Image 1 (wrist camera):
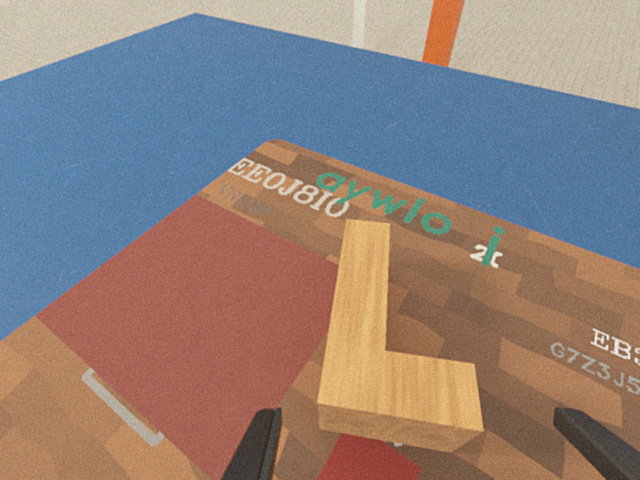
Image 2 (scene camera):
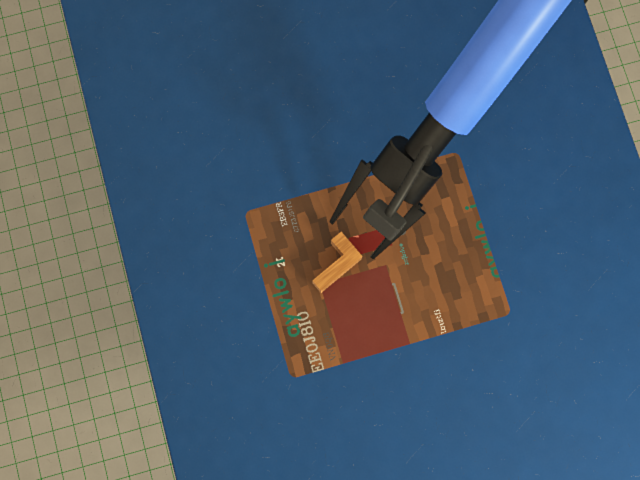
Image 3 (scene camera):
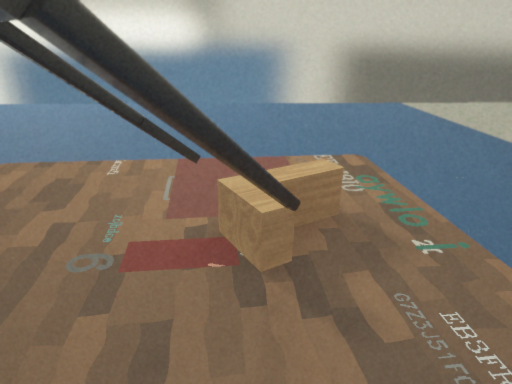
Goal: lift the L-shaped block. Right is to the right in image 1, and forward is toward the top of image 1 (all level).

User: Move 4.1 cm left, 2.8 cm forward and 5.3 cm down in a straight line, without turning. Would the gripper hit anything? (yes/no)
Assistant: yes
